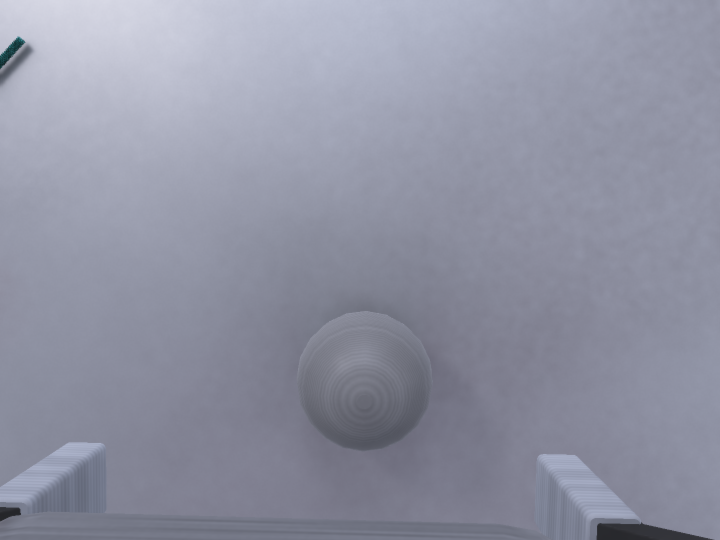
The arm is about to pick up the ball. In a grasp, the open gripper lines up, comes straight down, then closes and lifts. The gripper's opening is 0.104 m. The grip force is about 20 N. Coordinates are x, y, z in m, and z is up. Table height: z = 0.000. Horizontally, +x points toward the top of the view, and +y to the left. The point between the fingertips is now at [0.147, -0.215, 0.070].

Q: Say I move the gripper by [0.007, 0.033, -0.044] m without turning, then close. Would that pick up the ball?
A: No.
